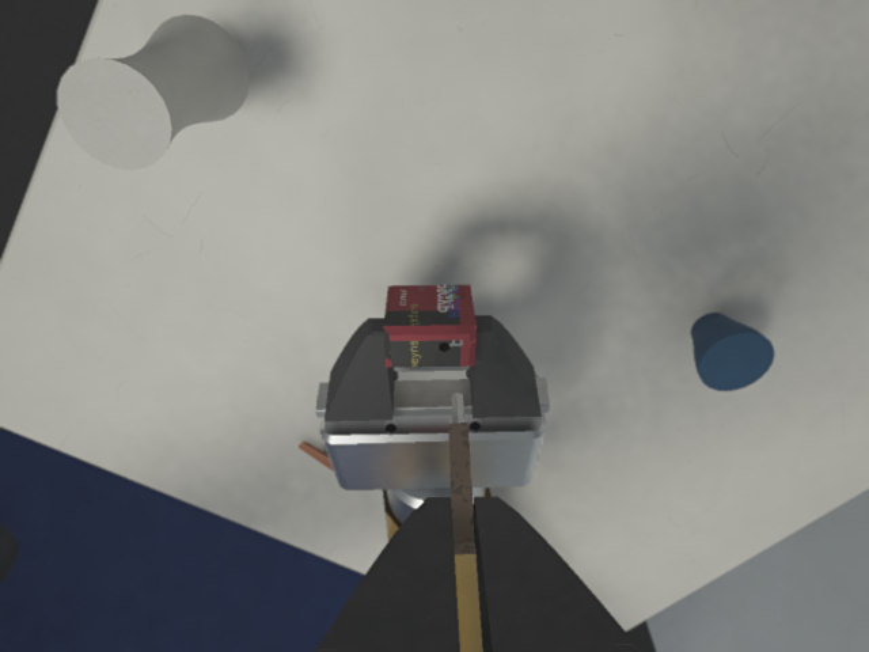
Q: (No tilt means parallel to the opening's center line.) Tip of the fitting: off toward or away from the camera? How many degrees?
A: Toward, 13°

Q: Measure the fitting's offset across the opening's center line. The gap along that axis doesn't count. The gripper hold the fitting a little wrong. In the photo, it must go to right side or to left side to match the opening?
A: Left side

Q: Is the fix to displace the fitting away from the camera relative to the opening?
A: Yes

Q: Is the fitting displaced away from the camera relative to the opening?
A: No
